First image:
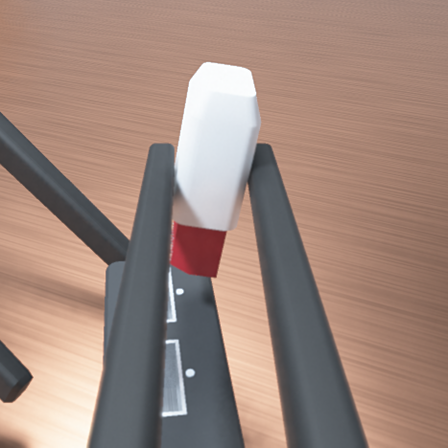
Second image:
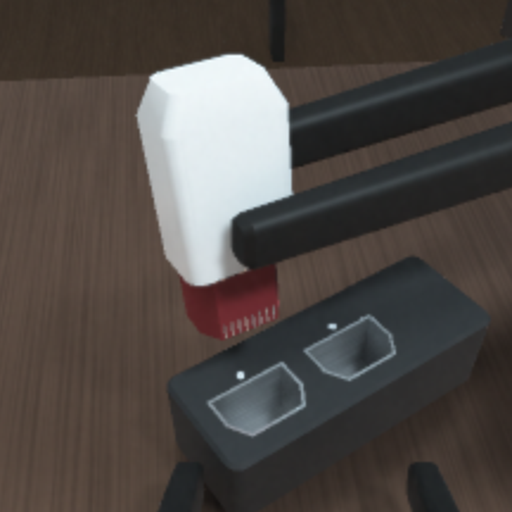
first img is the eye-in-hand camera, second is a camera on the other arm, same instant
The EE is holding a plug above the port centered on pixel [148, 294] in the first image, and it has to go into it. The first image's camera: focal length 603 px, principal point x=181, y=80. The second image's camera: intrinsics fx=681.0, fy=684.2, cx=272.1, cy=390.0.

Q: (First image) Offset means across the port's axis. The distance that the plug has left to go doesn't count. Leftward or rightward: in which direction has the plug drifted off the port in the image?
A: Rightward
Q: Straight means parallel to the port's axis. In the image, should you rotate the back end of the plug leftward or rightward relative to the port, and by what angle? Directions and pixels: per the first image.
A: Leftward, 9.4°
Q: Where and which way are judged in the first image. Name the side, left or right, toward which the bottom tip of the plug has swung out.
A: left
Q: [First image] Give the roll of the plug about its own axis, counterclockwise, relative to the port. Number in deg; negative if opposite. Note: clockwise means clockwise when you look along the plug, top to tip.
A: -6.3
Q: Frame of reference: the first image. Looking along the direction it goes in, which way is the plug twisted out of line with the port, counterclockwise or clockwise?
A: It's twisted 6.3° clockwise out of line.
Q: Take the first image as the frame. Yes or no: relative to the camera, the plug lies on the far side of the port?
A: No
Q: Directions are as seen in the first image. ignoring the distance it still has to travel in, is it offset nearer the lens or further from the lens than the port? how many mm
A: nearer the lens, 1 mm
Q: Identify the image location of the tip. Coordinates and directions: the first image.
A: x=192, y=250
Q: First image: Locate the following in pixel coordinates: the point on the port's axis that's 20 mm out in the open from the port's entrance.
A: x=146, y=238
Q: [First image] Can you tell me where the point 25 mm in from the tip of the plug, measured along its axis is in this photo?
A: x=208, y=174
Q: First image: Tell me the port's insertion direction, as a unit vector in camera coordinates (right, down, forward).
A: [0.01, 0.92, 0.39]
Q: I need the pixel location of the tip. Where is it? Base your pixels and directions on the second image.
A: x=238, y=315
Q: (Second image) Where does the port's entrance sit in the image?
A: x=262, y=400
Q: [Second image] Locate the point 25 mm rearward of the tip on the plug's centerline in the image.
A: x=225, y=216
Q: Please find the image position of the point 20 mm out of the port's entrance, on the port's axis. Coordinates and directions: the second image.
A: x=262, y=343
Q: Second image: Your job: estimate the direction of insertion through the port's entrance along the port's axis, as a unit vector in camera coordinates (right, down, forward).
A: [-0.02, 0.62, 0.79]
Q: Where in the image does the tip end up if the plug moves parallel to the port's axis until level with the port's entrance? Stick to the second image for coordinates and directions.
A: x=239, y=362
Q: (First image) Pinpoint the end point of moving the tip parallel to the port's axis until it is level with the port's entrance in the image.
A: x=192, y=297
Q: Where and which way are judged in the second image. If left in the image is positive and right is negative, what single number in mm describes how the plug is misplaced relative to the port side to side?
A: +5 mm
